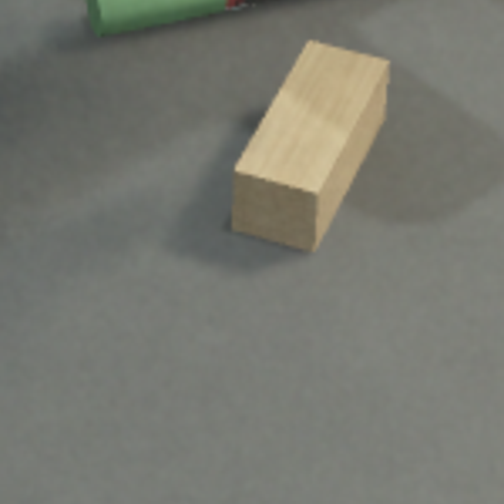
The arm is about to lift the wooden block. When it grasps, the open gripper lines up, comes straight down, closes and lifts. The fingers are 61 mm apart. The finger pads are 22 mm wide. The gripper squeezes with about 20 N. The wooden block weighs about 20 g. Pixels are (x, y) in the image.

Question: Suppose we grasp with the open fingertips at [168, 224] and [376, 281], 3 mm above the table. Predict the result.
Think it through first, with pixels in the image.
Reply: Way in: clear.
The fingers overlap it by 19 mm from their tips.
Width at the pads: 24 mm
Once gripped, the pads press on it head-on.
Weight: about 20 g
Center of mass: [311, 143], 30 mm horizontally from the middle of where it's gripped
The pads can hold that.
Answer: It's held firmly, and lifts cleanly.
